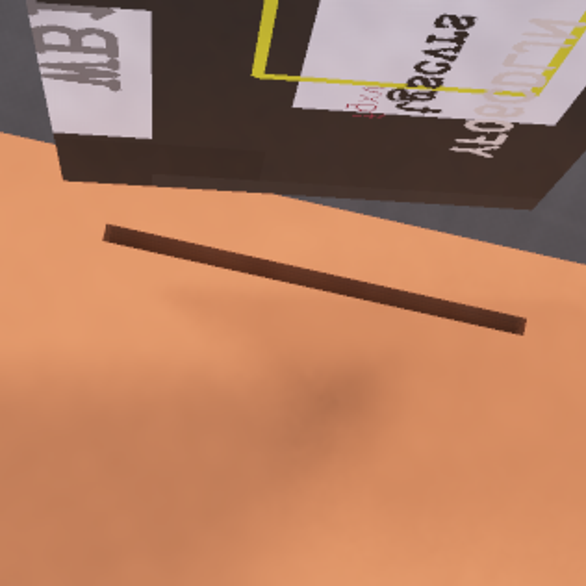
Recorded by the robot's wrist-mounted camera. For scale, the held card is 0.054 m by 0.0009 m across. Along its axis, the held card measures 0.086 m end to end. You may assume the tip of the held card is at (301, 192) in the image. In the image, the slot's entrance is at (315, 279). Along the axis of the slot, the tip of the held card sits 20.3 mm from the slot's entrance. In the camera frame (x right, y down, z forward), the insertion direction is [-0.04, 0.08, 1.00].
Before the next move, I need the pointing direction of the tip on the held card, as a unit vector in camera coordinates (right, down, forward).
[-0.10, 0.07, 0.99]
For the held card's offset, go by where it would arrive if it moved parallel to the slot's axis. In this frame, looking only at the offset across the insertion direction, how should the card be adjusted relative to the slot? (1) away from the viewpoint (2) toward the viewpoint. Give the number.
2
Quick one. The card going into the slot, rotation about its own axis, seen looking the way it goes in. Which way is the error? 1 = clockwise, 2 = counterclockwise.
2
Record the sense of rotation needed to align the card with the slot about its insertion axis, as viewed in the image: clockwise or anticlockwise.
clockwise
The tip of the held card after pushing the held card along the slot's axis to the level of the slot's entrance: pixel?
(295, 242)
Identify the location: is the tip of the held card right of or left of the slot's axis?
left
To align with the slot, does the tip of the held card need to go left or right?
right
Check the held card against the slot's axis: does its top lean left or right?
right
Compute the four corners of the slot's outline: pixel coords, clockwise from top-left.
(106, 223), (526, 318), (523, 335), (102, 241)
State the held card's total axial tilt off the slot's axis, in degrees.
4°
